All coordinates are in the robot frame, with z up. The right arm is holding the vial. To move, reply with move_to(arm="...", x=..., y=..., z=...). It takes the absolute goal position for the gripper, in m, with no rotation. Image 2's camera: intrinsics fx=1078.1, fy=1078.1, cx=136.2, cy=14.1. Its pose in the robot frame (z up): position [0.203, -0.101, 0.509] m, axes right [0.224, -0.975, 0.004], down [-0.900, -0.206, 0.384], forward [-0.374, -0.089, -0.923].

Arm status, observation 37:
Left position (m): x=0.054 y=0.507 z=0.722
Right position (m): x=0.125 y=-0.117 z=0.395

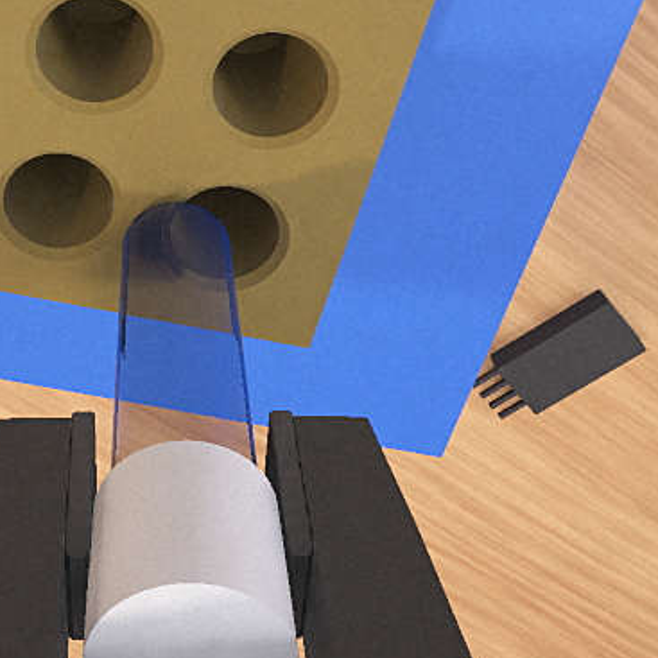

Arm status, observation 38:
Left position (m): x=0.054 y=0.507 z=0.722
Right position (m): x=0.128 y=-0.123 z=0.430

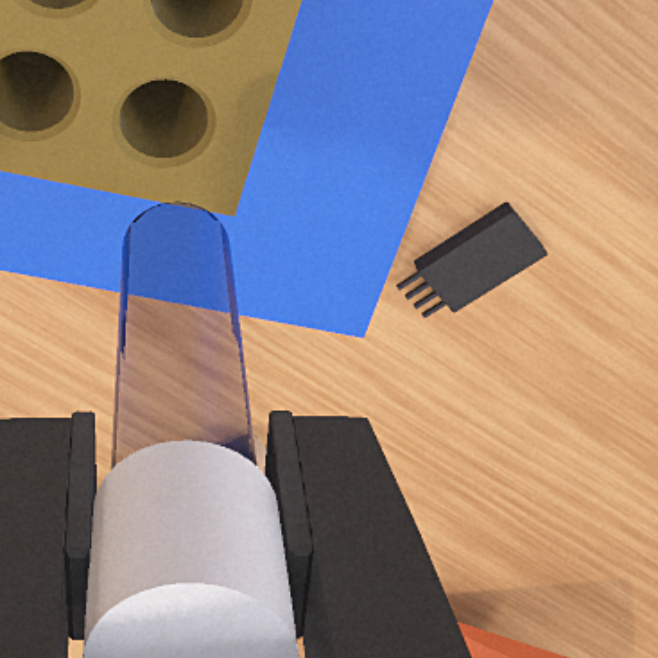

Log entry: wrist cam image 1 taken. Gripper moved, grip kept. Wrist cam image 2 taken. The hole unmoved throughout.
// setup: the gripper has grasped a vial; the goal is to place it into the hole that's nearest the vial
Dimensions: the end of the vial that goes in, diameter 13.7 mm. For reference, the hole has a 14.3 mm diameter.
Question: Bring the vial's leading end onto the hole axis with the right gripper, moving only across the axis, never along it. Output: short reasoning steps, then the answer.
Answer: Now at x=0.128 y=-0.123 z=0.430
Move by x=-0.002 y=0.000 z=0.000
x: 0.128 - 0.002 = 0.126
y: -0.123 + 0.000 = -0.123
z: 0.430 + 0.000 = 0.430
=> move_to(arm="right", x=0.126, y=-0.123, z=0.430)
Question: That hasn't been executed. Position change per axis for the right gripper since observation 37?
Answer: x=0.003 y=-0.006 z=0.035
